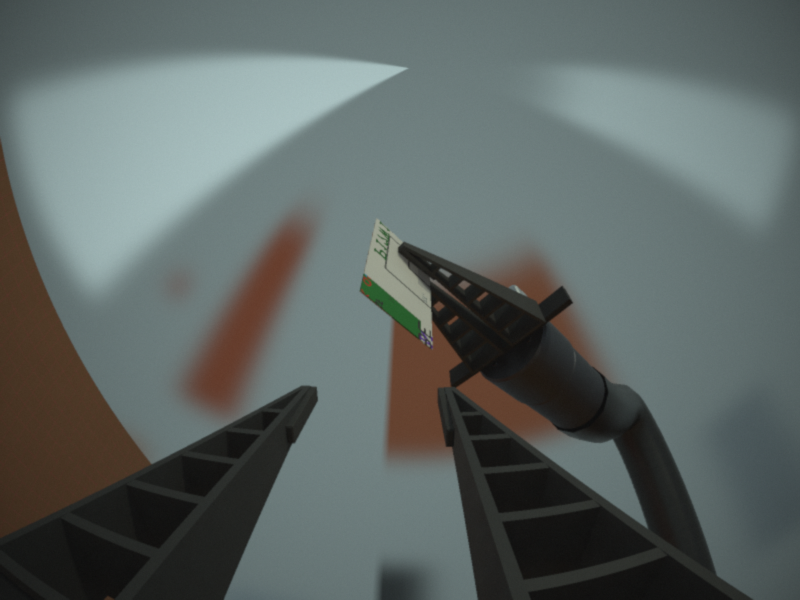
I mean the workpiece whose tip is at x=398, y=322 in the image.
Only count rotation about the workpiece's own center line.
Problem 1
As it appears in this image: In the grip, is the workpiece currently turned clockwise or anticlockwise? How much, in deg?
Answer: Clockwise, 5 deg
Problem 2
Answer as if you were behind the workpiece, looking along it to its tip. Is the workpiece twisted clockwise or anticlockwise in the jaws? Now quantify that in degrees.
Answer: Anticlockwise, 5 deg
